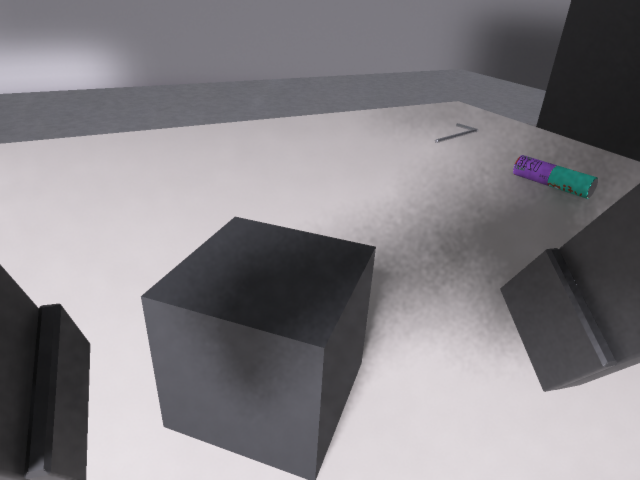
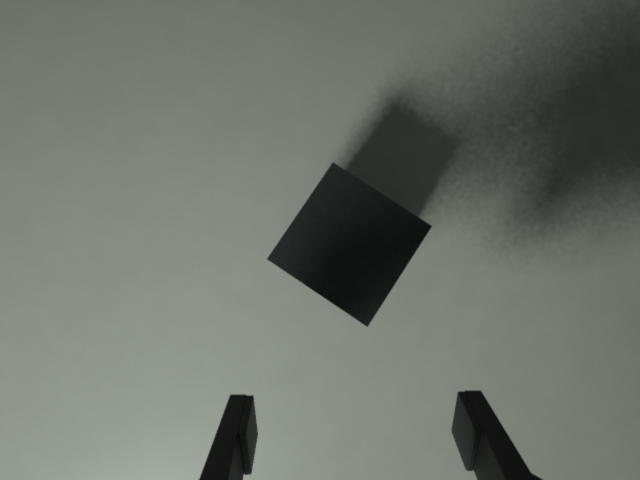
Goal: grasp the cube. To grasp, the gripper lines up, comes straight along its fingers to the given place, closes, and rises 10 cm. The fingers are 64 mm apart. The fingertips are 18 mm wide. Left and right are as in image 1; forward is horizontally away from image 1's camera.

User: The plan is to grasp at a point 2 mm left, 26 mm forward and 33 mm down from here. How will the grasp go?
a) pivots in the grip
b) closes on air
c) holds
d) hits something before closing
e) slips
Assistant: e
